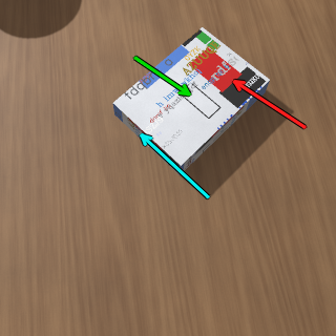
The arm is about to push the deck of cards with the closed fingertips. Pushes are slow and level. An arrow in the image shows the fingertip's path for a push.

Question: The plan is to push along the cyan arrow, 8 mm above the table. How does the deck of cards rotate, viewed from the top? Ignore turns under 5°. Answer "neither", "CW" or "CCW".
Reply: CW
